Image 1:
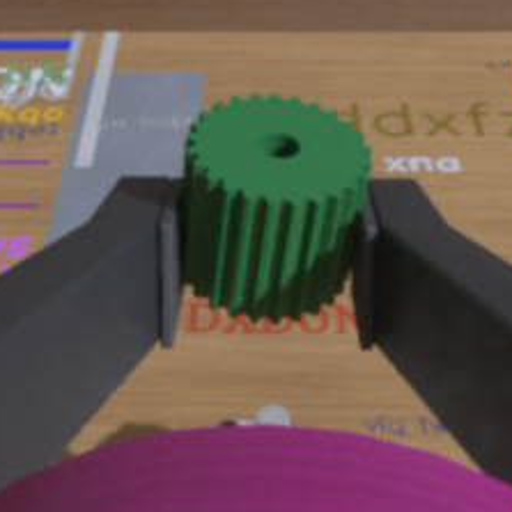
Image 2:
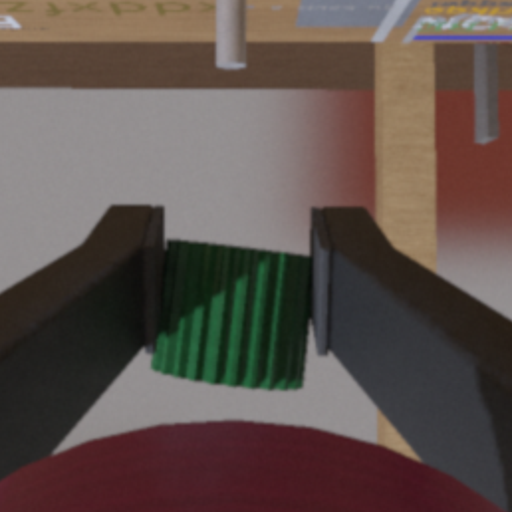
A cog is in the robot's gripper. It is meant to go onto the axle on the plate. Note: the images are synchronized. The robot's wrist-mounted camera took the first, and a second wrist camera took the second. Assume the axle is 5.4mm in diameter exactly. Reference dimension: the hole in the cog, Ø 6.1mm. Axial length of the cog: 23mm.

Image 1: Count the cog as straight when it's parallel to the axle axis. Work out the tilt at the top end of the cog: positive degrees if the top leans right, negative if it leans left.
+6°

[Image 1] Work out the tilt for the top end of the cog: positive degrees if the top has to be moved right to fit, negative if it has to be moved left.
-6°

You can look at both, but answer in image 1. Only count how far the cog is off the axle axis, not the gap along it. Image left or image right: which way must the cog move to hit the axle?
Image right

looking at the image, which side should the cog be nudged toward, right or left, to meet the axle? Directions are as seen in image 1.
right

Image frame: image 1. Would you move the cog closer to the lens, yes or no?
Yes

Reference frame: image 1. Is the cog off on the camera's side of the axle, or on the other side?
the other side

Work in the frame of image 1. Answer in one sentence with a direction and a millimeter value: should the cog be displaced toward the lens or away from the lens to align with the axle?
It should be displaced 3 mm toward the lens.
